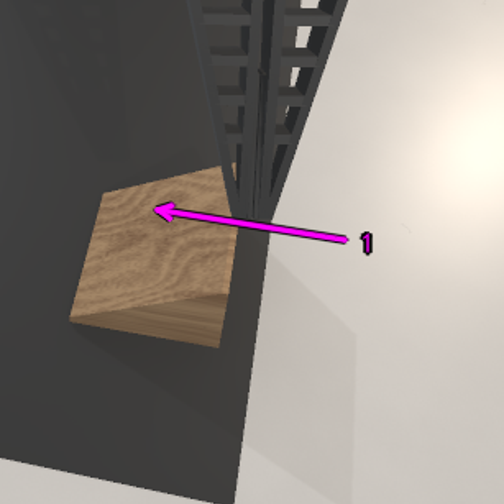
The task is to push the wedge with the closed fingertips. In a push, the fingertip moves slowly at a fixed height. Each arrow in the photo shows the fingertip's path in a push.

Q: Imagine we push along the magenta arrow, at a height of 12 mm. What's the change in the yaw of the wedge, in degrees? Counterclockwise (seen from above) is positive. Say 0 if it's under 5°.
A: 54
